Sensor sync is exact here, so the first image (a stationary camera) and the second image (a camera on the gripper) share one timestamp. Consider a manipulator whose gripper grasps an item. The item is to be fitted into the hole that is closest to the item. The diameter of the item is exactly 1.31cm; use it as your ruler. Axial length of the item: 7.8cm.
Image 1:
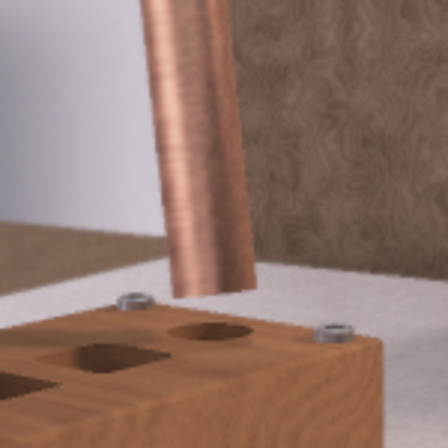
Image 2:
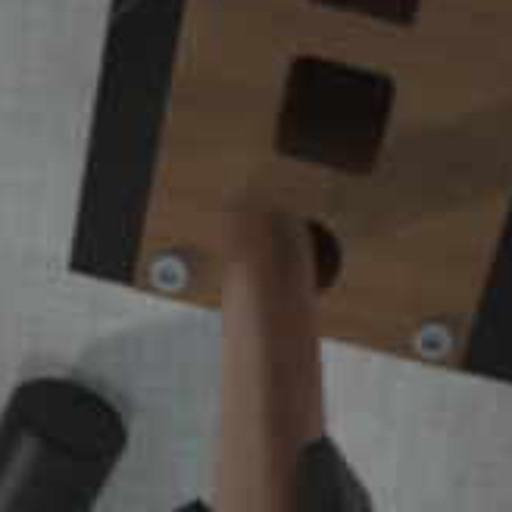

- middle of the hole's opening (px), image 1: [210, 331]
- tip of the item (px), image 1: [214, 292]
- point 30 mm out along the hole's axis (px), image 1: [206, 140]
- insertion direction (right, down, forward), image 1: [0.01, 0.98, 0.20]
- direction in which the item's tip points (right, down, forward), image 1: [0.10, 0.99, 0.09]
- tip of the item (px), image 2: [268, 246]
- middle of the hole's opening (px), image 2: [298, 258]
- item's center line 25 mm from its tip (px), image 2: [269, 327]
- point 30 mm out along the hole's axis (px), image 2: [273, 342]
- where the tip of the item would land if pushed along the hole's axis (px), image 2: [275, 228]
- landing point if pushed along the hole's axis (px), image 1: [215, 339]

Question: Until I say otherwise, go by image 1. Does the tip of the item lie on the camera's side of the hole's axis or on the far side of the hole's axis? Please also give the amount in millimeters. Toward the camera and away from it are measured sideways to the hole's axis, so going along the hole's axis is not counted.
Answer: 5.9 mm to the camera's side

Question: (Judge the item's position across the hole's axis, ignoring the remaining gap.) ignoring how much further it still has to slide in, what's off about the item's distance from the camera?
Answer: it's too close

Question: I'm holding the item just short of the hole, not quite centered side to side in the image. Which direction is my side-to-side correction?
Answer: Leftward.

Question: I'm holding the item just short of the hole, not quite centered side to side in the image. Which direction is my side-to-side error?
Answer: Rightward.

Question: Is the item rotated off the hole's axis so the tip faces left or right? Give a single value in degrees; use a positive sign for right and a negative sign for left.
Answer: 5

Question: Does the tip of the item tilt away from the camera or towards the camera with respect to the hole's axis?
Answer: towards

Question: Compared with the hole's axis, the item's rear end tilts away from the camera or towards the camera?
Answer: away

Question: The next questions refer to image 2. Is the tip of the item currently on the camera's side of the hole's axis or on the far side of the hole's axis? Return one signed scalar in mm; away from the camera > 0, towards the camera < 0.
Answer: -3.5

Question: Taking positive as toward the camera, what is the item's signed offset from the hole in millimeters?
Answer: +3.5 mm
